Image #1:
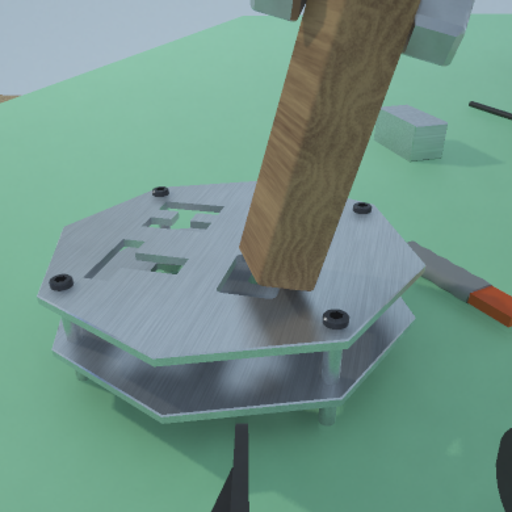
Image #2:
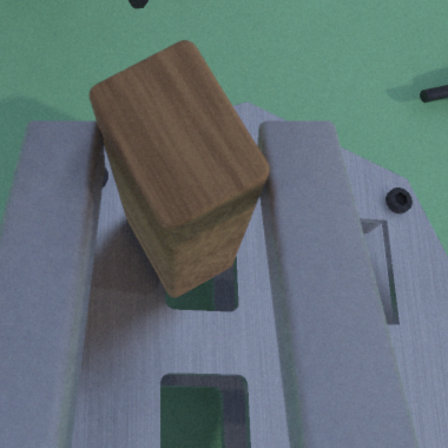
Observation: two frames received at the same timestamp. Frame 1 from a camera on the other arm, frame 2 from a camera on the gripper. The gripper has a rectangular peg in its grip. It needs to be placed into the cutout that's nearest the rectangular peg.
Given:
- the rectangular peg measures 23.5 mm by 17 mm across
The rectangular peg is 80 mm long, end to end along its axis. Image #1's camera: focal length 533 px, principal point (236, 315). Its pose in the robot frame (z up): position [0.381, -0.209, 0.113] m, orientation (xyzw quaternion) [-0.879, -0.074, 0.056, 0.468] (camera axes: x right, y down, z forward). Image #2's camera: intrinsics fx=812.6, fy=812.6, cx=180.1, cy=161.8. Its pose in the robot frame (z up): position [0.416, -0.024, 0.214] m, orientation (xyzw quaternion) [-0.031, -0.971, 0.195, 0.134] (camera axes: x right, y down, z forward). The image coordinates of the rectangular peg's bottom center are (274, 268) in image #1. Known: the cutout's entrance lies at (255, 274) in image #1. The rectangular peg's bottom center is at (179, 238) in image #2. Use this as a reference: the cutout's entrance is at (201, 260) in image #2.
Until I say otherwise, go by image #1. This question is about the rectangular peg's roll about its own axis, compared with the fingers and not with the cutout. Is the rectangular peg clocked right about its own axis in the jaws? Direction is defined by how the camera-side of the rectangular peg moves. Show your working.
Across its bottom, its midline runs from (248, 265) to (299, 272)
Square in the fingers, that would run from (248, 259) to (300, 278)
So it's rolled about 29° right
=> Yes
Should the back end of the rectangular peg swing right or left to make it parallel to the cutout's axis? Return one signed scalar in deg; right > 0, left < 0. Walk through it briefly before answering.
Bottom at (274, 268)
50 mm back along its center line: (333, 84)
If it were straight, that would be at (276, 79)
The difference has a component of 57.9 px right
At about 4.29 px/mm, that's 57.9 / 4.29 = 13.5 mm
Its back end leans asin(13.5 / 50) = 16° that way, so its bottom points left
=> -16
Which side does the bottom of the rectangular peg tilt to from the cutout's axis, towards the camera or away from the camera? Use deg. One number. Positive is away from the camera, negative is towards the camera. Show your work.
If it were straight, the rectangular peg would be seen about 61° from end-on
It's seen about 66° from end-on
Its back end leans 66 - 61 = 5° away from the camera, so its bottom points towards the camera
=> -5
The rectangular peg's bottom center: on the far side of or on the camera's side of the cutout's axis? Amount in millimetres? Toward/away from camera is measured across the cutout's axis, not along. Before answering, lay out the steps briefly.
Image #1: bottom at (274, 268), cutout at (255, 274)
Image #2: bottom at (179, 238), cutout at (201, 260)
Let g be the gap along the axis, d the offset away from image #1's camera, and s the offset to the right in image #1
s ≈ 5.6 mm
In image #1 it looks 1.6 mm out along the axis: 0.87 g + 0.49 d - 0.01 s = 1.6
In image #2 it looks -7.2 mm across the axis (right is positive): 0.84 d - 0.55 s = -7.2
Solving: g = 4.7 mm, d = -4.9 mm
=> 4.9 mm to the camera's side
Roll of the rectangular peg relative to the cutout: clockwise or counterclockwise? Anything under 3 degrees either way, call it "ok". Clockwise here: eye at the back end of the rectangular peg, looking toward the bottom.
Counterclockwise
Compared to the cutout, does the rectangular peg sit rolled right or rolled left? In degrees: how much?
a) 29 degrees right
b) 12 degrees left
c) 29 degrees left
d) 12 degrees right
a
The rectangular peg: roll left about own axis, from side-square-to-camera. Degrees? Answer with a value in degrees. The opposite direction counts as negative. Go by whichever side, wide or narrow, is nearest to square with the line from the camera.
-24
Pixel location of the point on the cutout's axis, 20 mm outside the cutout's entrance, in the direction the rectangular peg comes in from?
(254, 211)
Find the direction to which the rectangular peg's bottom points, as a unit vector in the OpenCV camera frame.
[-0.25, 0.83, 0.50]
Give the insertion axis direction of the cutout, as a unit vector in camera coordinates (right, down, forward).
[0.03, 0.83, 0.56]
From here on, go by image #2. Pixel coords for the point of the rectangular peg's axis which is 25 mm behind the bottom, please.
(178, 215)
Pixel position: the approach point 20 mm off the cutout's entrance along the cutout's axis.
(226, 234)
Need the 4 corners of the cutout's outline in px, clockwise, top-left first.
(164, 209), (234, 214), (239, 312), (165, 309)
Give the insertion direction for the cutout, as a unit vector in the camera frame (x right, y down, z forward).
[-0.25, 0.39, 0.89]
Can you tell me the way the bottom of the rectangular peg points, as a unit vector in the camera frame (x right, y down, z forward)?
[0.00, 0.28, 0.96]
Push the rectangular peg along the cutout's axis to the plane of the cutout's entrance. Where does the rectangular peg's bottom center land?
(174, 244)
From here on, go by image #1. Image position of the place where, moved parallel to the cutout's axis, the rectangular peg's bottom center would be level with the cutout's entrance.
(274, 283)
